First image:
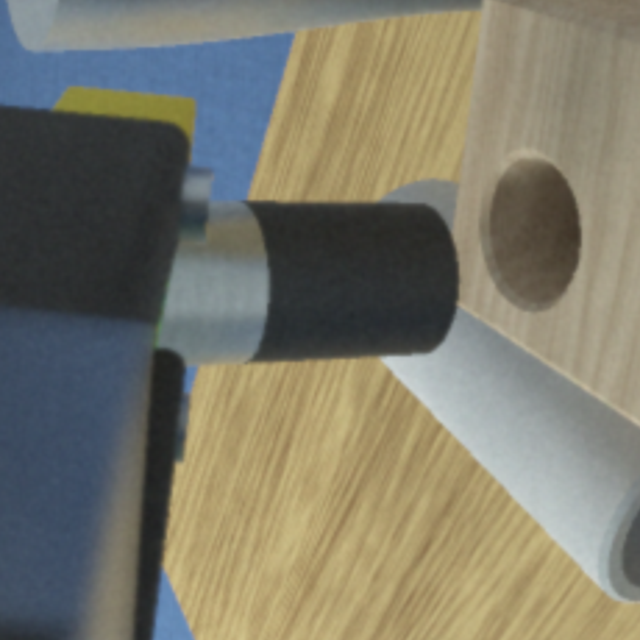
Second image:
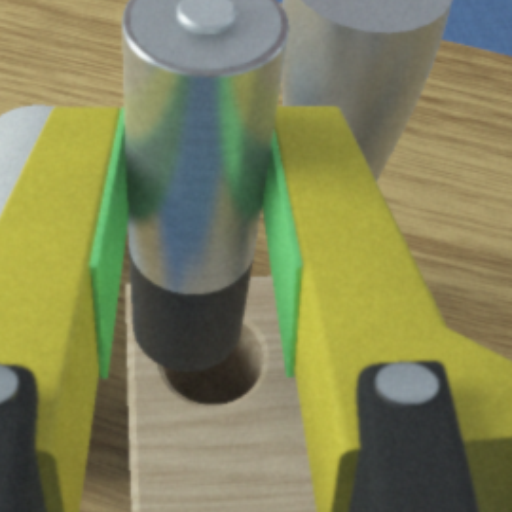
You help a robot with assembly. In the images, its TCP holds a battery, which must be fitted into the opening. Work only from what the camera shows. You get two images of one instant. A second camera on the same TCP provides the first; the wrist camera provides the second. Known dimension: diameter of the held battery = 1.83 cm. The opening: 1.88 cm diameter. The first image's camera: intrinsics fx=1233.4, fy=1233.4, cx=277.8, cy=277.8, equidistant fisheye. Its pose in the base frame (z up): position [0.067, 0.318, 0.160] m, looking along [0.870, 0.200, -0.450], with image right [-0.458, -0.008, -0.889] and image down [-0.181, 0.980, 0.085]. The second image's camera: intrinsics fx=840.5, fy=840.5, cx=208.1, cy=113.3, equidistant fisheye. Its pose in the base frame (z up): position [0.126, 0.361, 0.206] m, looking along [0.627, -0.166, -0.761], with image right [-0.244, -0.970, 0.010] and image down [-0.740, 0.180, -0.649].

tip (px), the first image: (421, 278)
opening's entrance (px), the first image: (527, 230)
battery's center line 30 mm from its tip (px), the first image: (185, 283)
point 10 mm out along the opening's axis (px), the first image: (464, 236)
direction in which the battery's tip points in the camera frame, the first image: [0.91, -0.02, 0.41]
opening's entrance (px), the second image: (212, 356)
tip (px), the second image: (187, 324)
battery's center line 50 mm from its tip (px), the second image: (200, 114)
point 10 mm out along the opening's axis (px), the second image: (213, 333)
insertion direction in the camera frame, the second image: [-0.01, 0.65, 0.76]
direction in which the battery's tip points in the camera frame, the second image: [-0.05, 0.70, 0.71]
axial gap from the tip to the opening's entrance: 16.3 mm
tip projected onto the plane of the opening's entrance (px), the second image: (188, 363)
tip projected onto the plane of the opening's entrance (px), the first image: (527, 267)

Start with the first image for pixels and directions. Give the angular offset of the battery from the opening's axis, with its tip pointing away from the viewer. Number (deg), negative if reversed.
-2.8

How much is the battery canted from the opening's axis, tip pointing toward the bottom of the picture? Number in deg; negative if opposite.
4.0

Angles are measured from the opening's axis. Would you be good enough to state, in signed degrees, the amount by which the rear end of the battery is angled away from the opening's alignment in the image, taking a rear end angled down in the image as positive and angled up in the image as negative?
-4.0°

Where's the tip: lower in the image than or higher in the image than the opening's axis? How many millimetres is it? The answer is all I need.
lower, 4.7 mm

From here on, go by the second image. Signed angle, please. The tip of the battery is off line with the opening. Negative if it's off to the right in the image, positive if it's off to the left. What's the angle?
2.4°

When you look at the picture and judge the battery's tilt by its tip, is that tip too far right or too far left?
The tip is too far left.
